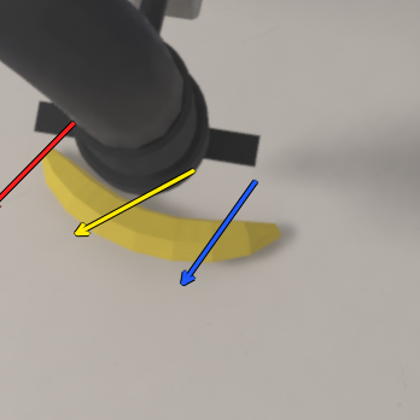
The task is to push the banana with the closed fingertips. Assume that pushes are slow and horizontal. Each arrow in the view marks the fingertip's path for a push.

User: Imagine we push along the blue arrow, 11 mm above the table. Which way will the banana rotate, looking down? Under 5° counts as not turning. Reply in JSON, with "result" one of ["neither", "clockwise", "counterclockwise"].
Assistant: {"result": "clockwise"}
